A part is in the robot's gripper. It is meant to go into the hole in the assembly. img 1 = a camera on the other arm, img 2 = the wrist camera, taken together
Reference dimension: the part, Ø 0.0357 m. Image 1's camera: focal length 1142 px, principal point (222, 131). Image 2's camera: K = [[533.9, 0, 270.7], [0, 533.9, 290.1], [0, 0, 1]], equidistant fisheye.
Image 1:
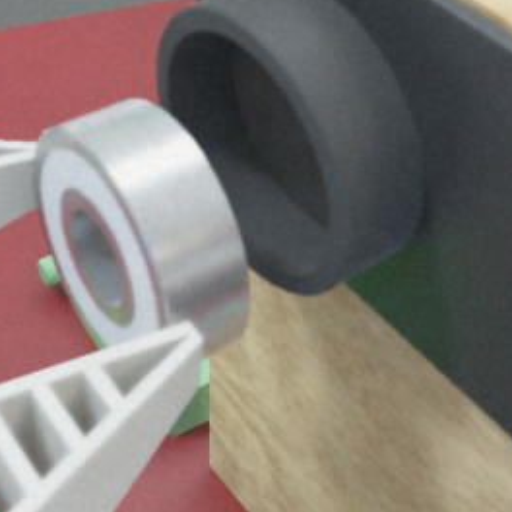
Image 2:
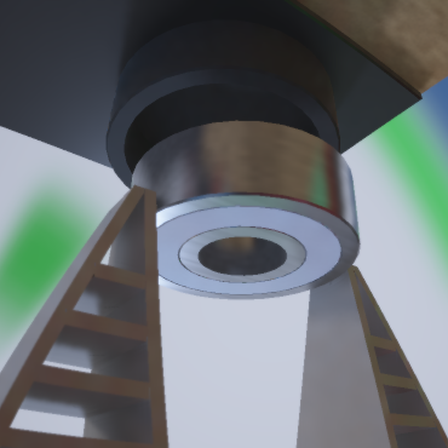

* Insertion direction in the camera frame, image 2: [-0.03, -0.90, 0.44]
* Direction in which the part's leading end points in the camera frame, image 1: [0.82, -0.33, 0.46]
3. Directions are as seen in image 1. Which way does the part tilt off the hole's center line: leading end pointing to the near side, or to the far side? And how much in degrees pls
Far side, 1 degree
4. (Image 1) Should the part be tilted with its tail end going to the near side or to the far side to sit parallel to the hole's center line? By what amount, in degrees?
Far side, 1 degree
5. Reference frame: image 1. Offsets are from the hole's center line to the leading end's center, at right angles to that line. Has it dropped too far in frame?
Yes
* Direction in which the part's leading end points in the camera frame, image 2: [-0.02, -0.93, 0.38]
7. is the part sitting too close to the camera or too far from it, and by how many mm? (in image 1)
too far from the camera, 5 mm
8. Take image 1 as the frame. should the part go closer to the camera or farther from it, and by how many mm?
closer to the camera, 5 mm
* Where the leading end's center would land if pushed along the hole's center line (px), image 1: (243, 188)
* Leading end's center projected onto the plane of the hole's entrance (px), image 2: (242, 138)
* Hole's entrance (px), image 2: (222, 156)
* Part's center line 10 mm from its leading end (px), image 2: (242, 247)
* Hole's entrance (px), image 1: (243, 155)
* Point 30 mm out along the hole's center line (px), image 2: (220, 308)
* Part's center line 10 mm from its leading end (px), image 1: (107, 253)
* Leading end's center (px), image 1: (172, 224)
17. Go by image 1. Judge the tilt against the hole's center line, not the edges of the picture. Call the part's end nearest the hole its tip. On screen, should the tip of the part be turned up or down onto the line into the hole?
up
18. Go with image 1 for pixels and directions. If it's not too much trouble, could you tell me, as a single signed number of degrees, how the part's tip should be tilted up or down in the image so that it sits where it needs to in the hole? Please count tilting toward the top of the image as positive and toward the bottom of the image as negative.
+4°
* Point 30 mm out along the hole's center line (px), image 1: (49, 252)
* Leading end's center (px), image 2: (242, 192)
